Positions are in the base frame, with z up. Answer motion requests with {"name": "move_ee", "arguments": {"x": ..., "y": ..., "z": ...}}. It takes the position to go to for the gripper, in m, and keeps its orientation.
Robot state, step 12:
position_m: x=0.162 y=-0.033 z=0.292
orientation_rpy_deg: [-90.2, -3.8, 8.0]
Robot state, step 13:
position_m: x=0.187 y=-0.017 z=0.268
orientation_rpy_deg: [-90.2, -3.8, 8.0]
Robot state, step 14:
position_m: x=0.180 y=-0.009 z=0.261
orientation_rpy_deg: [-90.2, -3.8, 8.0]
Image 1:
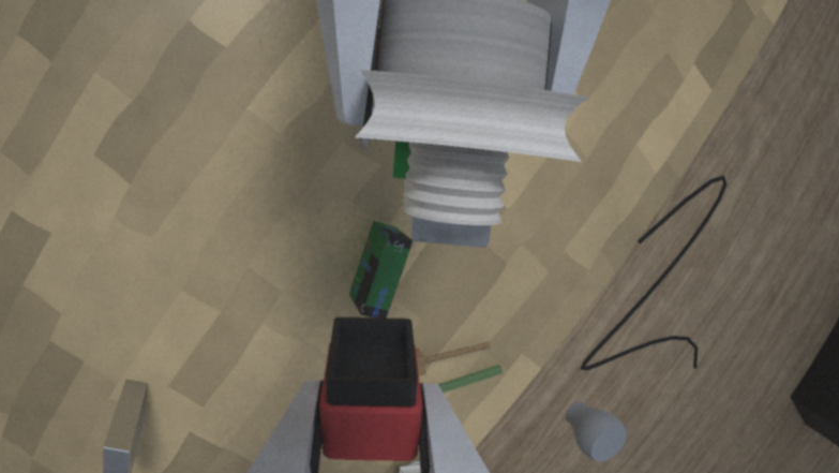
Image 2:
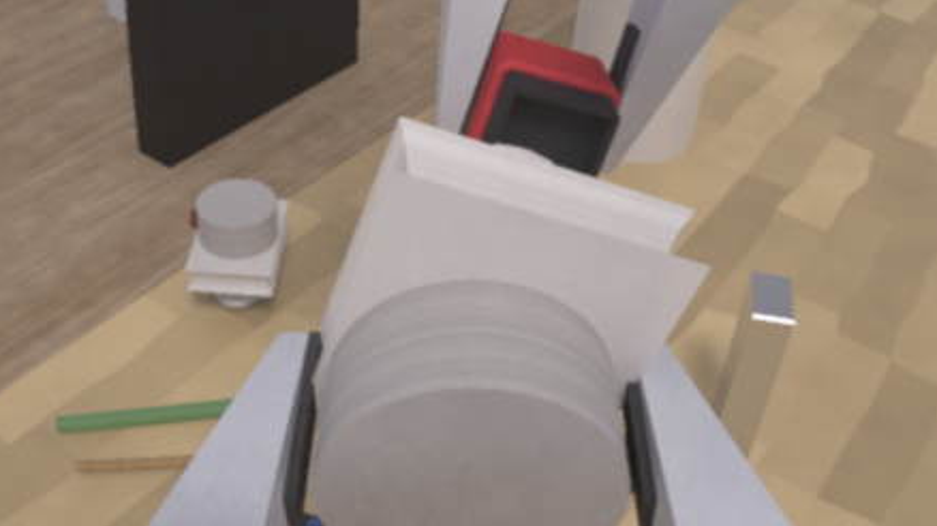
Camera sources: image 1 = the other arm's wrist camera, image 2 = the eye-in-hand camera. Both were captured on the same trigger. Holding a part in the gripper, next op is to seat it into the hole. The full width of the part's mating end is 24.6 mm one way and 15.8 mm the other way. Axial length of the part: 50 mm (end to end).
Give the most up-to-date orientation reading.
[-90.2, -3.8, 8.0]

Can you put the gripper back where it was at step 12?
{"name": "move_ee", "arguments": {"x": 0.162, "y": -0.033, "z": 0.292}}
